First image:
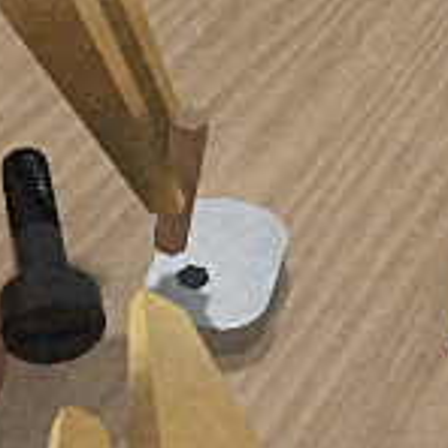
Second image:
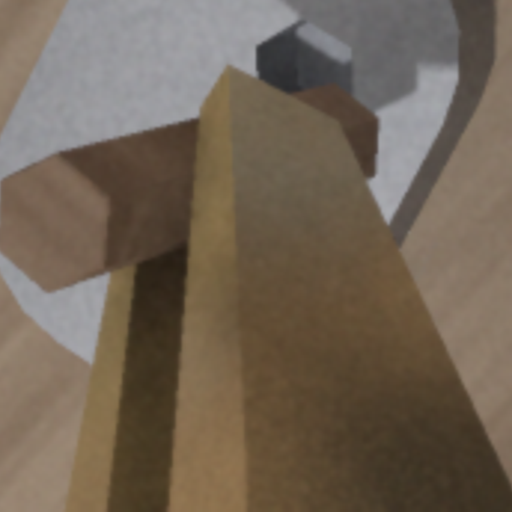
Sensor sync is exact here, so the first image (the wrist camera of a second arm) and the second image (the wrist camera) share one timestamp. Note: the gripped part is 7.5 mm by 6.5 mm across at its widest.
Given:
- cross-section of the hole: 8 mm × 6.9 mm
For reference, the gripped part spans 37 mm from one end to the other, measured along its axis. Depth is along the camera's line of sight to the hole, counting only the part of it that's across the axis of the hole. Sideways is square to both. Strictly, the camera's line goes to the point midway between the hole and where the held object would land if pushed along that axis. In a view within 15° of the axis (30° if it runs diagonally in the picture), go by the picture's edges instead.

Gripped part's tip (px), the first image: [169, 244]
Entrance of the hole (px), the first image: [193, 277]
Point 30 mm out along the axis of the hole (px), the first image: [197, 178]
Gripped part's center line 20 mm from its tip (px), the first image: [180, 179]
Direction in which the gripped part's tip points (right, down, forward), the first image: [-0.06, 0.68, 0.73]
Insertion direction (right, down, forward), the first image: [0.03, 0.71, 0.71]
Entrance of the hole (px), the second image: [304, 76]
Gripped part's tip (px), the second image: [332, 140]
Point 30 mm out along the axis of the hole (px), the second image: [136, 154]
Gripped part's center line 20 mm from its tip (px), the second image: [194, 181]
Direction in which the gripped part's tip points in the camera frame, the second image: [0.45, -0.01, 0.89]
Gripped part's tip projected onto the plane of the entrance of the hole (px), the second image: [372, 117]
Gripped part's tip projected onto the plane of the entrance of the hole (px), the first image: [169, 271]
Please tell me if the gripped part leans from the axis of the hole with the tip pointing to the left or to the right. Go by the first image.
Left
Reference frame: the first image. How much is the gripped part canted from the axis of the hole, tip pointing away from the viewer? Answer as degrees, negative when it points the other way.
1.6
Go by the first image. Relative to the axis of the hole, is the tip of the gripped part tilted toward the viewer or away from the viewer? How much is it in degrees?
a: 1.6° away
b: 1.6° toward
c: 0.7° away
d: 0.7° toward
a
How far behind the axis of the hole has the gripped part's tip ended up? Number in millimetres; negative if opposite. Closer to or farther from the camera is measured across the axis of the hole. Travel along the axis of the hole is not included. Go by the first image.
1.4
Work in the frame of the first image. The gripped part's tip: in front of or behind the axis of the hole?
Behind
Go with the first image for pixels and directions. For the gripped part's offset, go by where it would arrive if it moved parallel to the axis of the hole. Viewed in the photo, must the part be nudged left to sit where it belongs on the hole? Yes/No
No
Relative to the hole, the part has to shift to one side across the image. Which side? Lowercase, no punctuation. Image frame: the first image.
right
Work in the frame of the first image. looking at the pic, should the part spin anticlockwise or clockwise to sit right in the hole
anticlockwise
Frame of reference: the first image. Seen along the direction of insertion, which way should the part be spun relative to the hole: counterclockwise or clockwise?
It should be spun counterclockwise.
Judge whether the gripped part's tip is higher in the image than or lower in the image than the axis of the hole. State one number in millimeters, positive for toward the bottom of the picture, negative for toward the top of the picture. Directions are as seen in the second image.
4.6
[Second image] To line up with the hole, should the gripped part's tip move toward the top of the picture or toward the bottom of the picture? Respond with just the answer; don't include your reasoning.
Up
